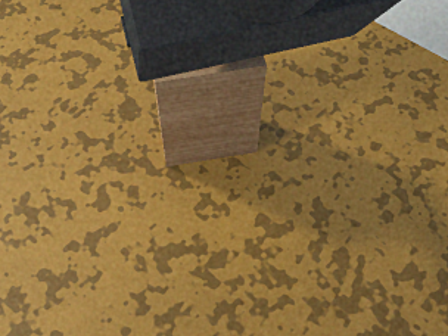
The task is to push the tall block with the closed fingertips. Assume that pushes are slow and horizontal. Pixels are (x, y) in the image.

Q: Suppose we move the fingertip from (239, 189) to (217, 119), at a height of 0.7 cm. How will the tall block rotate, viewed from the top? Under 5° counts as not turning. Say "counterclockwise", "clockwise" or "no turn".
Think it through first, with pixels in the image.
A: In the image, it goes mostly up.
The center of mass is at (206, 100). Projected to the push's height, it's at (207, 133).
The push's line passes right of the center of mass.
Pushing up, right of the center of mass, turns it counterclockwise.
Answer: counterclockwise
